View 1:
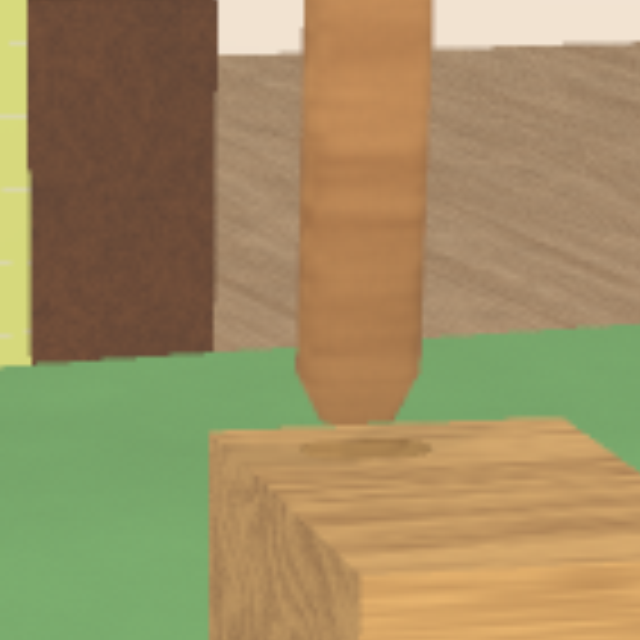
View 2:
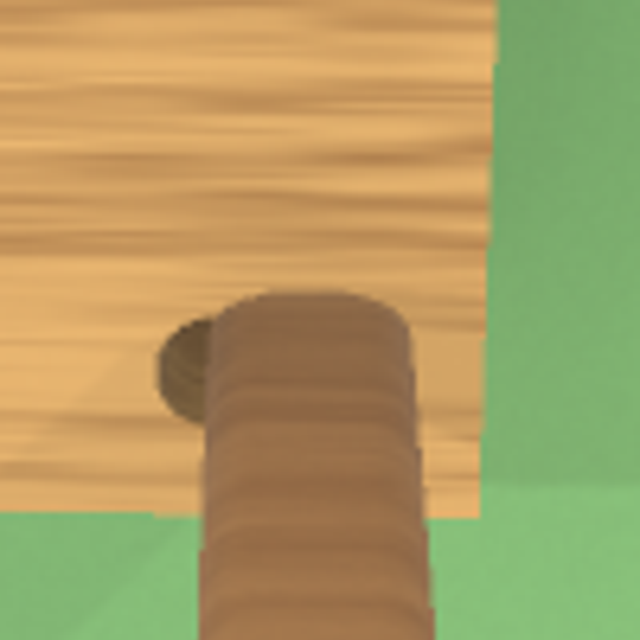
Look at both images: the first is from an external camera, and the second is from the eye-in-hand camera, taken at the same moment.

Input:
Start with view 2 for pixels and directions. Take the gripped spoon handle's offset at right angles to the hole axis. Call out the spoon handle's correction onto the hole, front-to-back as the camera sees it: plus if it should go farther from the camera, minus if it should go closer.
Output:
+4.3 mm
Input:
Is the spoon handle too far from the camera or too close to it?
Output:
Too close to the camera, by 4.3 mm.
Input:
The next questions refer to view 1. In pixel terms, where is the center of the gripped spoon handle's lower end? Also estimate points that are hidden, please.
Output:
(356, 419)
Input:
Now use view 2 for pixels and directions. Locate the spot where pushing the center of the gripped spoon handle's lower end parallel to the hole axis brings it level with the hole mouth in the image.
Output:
(308, 296)
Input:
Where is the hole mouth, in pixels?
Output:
(265, 373)
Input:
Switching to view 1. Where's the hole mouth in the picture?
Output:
(366, 449)
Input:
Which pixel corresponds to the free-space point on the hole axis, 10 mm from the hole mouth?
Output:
(369, 328)
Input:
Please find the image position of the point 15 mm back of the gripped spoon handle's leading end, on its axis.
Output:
(362, 233)
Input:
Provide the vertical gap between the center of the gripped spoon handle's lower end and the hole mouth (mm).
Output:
3.6
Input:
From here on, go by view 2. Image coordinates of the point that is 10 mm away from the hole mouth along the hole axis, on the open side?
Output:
(264, 441)
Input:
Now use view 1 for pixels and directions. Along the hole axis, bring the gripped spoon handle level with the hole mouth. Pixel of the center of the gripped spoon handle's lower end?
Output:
(355, 462)
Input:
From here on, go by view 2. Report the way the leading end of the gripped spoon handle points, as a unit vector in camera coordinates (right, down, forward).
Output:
[0.02, -0.35, 0.94]
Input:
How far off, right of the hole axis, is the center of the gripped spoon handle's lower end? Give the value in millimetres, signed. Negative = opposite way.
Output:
2.3
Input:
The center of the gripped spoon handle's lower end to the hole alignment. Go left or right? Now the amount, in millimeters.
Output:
2.3 mm left
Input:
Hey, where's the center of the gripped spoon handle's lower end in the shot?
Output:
(309, 318)
